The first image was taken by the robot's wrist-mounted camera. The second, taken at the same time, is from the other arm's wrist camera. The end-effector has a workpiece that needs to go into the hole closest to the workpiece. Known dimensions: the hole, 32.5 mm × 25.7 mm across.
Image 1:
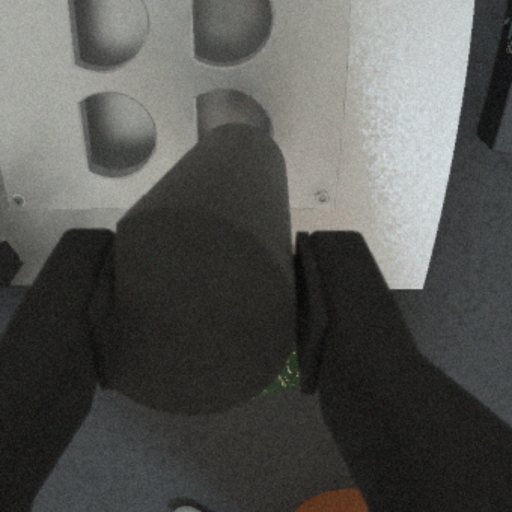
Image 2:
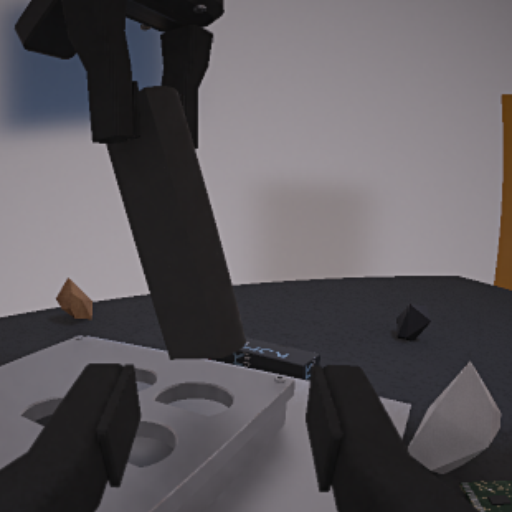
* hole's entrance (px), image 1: (224, 134)
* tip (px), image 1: (236, 172)
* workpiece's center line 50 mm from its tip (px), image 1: (219, 216)
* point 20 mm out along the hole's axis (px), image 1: (224, 157)
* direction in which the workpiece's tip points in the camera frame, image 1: [0.17, -0.37, 0.91]
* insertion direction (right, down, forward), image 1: [0.08, -0.58, 0.81]
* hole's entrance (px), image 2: (193, 398)
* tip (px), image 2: (207, 350)
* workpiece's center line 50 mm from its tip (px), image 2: (173, 227)
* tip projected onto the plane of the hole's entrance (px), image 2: (208, 397)
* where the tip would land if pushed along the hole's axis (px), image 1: (235, 147)
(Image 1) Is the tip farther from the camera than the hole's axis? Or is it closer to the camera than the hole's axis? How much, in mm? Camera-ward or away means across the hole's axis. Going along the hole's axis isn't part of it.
farther, 4.8 mm
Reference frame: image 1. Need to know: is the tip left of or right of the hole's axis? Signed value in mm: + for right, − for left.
3.7
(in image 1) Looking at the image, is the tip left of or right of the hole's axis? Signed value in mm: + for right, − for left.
3.7
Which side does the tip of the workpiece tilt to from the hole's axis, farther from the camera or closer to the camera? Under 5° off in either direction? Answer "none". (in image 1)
farther
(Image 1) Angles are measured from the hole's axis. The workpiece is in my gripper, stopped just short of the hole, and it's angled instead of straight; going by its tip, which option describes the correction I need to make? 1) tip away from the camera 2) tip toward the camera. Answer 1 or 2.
2
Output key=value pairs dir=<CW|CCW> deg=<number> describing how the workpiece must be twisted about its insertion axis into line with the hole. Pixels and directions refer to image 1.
dir=CCW deg=4
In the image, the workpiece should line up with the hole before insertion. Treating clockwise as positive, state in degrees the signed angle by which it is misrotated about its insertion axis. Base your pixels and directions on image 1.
+4°
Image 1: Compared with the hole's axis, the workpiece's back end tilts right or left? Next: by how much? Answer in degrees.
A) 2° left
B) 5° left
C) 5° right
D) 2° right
B
